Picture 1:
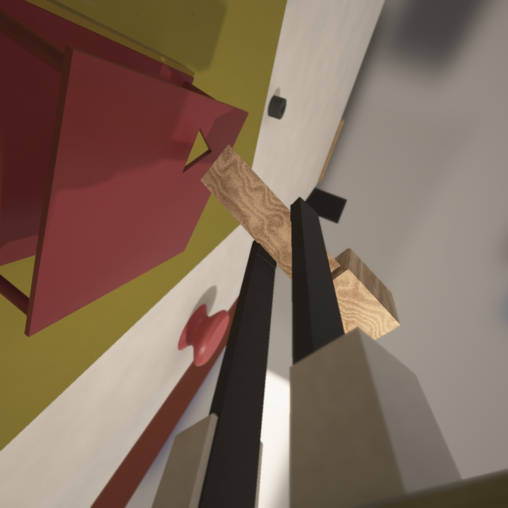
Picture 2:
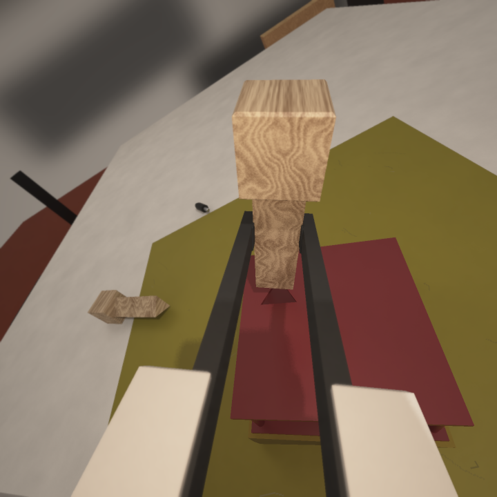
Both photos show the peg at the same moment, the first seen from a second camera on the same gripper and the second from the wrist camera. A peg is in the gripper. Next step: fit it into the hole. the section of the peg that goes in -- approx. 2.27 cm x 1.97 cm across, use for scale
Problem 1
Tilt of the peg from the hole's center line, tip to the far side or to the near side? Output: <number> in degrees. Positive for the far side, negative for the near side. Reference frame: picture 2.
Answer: +5
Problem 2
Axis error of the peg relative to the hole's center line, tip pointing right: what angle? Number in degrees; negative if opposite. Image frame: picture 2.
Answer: -12
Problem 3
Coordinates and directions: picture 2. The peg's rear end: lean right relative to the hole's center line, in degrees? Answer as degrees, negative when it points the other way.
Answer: +12
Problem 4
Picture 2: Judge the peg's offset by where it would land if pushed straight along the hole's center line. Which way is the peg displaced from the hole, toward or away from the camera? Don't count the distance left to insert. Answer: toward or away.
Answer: away
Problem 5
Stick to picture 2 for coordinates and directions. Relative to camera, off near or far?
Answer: Far
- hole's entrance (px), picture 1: x=198, y=151
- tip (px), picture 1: x=220, y=163
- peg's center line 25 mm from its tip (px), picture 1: x=254, y=200
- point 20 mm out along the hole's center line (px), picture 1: x=231, y=173
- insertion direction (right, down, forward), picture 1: [-0.81, -0.57, 0.11]
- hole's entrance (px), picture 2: x=278, y=294
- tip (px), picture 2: x=274, y=279
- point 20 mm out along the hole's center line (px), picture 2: x=271, y=276
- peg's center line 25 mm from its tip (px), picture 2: x=276, y=254
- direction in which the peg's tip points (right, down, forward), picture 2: [0.04, 0.67, 0.74]
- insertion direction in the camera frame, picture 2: [0.27, 0.67, 0.69]
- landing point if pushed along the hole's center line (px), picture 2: x=278, y=288
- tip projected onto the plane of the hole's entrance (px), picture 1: x=203, y=151
